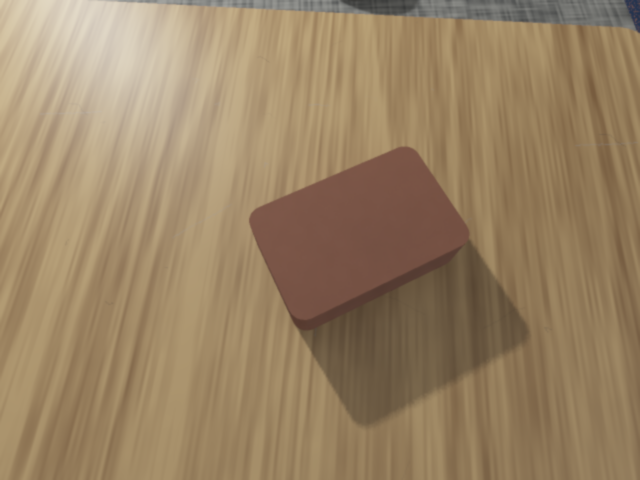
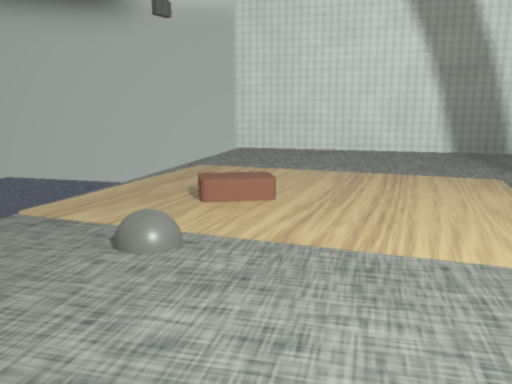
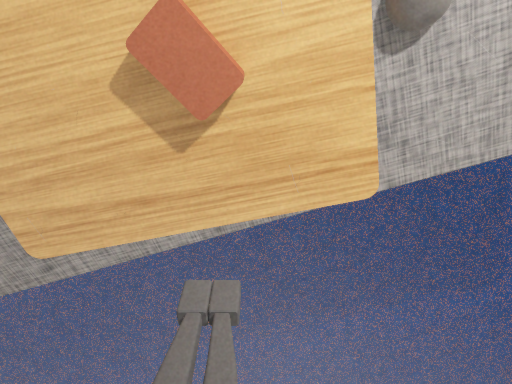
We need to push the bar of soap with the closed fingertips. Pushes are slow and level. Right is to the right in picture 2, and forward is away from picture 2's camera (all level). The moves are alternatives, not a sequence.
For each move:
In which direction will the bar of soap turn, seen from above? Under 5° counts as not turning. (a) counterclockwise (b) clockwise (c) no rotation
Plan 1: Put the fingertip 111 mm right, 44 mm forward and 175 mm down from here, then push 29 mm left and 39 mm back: b
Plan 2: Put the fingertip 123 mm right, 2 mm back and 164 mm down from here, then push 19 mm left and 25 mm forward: a
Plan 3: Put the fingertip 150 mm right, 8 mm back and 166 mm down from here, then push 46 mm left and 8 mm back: b
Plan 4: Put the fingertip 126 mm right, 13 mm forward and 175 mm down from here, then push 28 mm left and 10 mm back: c
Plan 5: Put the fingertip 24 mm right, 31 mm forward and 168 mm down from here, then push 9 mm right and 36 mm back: a
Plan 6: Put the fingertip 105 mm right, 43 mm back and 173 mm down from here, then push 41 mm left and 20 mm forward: b
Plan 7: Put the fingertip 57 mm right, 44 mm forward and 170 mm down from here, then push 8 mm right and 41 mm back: a
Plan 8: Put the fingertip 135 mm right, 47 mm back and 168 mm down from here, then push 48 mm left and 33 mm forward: a
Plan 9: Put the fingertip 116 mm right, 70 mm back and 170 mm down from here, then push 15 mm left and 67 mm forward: a
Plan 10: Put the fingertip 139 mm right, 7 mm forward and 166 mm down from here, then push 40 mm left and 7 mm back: c
